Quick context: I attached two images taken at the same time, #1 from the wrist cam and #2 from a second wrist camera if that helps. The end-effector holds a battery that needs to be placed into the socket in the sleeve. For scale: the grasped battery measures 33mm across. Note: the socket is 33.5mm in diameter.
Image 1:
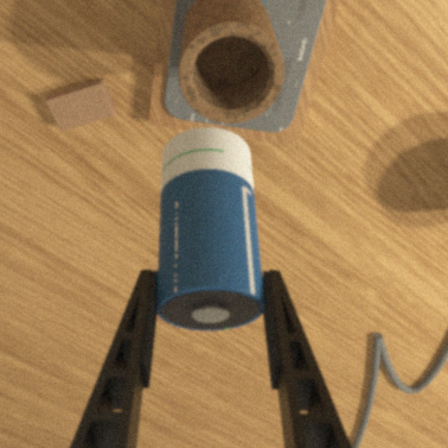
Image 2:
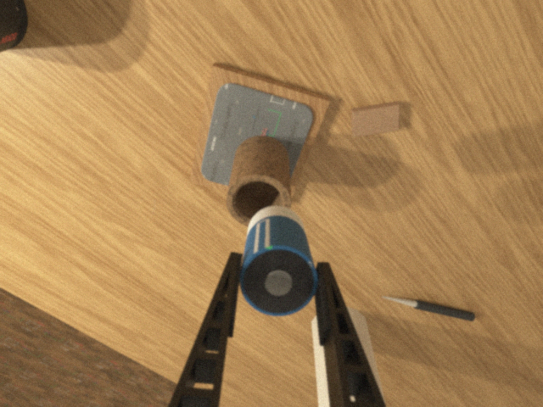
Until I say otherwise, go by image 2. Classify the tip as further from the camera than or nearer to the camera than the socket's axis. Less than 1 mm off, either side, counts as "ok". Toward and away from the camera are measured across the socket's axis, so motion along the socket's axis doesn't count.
Nearer
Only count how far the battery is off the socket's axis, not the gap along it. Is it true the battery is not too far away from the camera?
Yes
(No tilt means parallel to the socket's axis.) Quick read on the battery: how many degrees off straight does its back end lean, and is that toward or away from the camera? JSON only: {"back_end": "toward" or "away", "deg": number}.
{"back_end": "toward", "deg": 20}
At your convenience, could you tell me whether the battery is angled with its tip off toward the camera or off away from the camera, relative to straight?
Away
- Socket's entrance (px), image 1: [231, 76]
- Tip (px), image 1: [206, 157]
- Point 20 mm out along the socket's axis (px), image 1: [233, 95]
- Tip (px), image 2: [276, 232]
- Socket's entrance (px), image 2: [258, 203]
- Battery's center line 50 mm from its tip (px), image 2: [278, 270]
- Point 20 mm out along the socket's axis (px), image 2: [257, 220]
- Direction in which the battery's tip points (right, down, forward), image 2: [0.00, -0.26, 0.96]
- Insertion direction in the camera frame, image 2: [0.01, -0.57, 0.82]
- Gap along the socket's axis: 46.8 mm
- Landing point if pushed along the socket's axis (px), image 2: [276, 189]
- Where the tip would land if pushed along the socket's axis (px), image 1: [206, 103]
